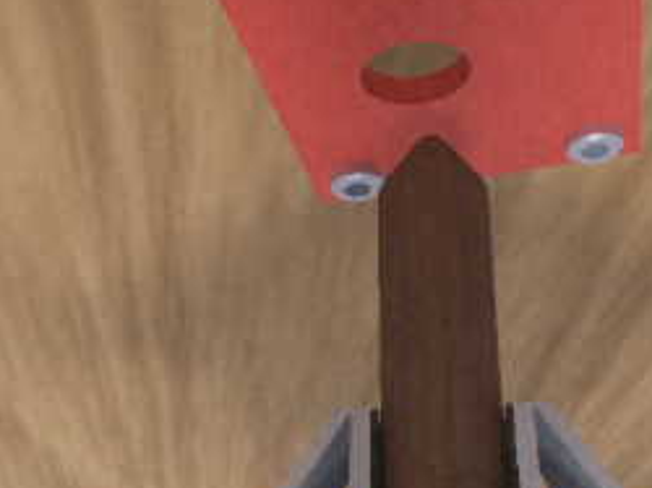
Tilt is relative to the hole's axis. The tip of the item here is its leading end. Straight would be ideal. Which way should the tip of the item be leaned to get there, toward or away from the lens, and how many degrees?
Toward the lens, 11°
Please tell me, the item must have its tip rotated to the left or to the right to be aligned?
To the left.
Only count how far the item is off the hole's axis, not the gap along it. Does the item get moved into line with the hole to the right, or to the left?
left
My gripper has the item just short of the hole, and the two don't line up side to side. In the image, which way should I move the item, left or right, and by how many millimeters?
Left, 0.8 mm
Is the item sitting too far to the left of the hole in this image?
No
